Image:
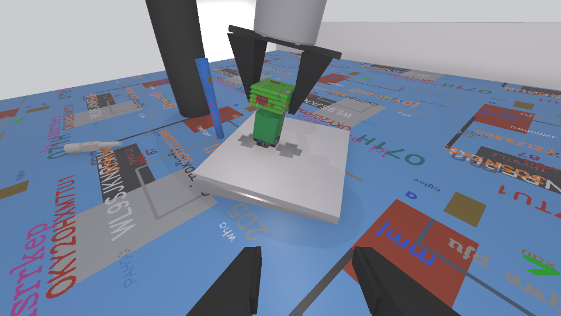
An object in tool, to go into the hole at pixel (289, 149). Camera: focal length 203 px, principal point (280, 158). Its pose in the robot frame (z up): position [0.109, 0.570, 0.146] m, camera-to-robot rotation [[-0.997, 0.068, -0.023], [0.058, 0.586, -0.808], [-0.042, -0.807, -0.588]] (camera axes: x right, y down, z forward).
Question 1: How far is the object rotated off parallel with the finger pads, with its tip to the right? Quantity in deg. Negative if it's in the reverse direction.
0

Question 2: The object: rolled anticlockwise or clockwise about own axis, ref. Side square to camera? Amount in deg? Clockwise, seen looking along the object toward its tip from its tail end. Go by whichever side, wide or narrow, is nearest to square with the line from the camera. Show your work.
Across its tip, its midline runs from (255, 138) to (276, 145)
Square to the camera, that would run from (255, 139) to (277, 143)
So it's rolled about 16° clockwise
So: Clockwise, 16°

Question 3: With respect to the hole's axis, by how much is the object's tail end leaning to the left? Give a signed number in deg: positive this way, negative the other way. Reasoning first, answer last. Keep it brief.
Tip at (266, 141)
50 mm back along its center line: (272, 106)
If it were straight, that would be at (267, 107)
The difference has a component of 5.3 px to the right
At about 0.83 px/mm, that's 5.3 / 0.83 = 6.4 mm
Its tail end leans asin(6.4 / 50) = 7° that way, so its tip points to the left
So: -7

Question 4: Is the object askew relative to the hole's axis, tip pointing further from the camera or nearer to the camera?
Nearer

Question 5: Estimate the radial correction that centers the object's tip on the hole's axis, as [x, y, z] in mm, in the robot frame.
[-30.2, 12.3, -3.7]

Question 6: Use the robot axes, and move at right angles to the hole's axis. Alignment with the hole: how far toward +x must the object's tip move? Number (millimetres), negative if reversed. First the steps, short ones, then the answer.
Move to the right ≈ 31.3 mm, along [-0.99, 0.08, -0.11]
Move further from the camera ≈ -9.7 mm, along [-0.09, -1.00, 0.03]
x: 31.3 × -0.99 + -9.7 × -0.09 = -30.1 mm
So: -30.1

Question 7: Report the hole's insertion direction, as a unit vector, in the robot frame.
[0.11, -0.04, -0.99]

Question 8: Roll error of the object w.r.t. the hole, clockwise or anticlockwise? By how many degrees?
0°

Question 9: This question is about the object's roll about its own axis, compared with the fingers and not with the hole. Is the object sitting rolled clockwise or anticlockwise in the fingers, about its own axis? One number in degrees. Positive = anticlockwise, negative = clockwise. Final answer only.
-2

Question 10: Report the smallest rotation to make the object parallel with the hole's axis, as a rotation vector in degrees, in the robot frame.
[-3, 8, -1]
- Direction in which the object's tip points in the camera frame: [-0.19, 0.81, 0.55]
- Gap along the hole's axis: 3.0 mm
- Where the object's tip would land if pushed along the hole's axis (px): (266, 143)
